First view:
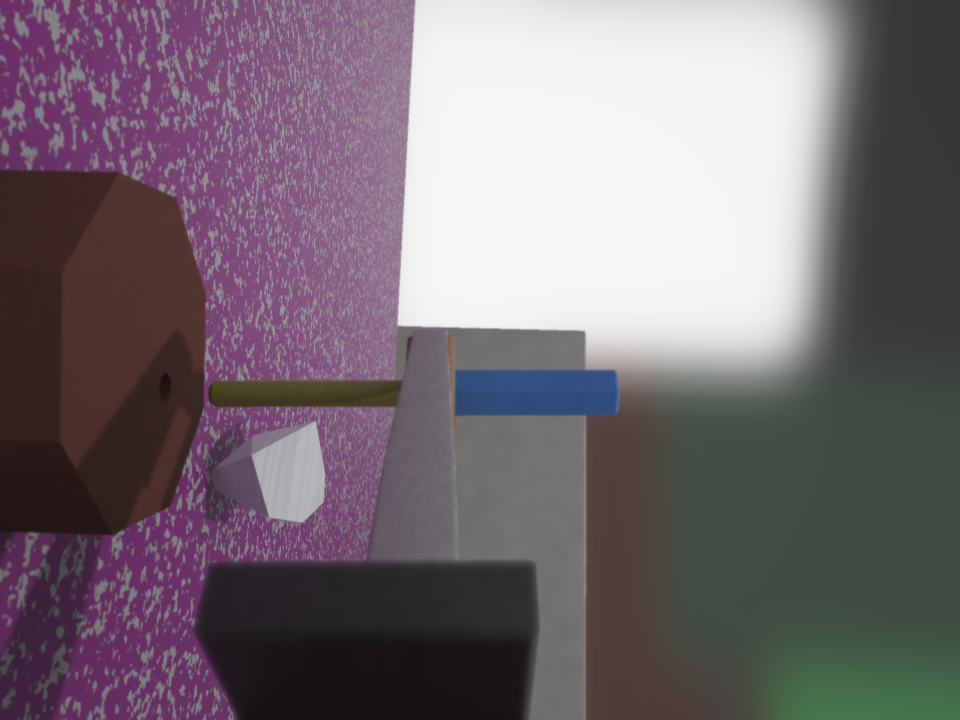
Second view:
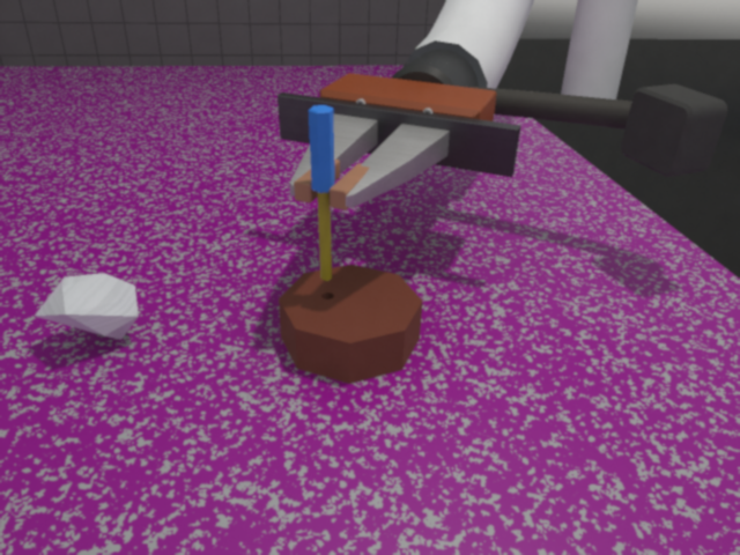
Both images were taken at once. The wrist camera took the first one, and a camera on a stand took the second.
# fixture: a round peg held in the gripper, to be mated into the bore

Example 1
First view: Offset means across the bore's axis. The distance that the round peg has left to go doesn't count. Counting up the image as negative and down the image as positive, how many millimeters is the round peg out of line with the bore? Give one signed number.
+0.9 mm
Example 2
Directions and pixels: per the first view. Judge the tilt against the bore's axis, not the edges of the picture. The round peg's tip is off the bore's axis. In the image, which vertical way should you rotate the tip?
Up
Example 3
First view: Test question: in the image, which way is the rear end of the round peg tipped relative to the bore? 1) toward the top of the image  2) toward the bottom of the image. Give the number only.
1
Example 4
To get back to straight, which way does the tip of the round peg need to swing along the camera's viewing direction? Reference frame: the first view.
Away from the camera
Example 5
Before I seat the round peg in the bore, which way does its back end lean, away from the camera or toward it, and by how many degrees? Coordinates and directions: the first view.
Away from the camera, by 2 degrees.
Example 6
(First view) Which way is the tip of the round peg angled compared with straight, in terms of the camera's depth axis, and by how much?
Toward the camera, 2°
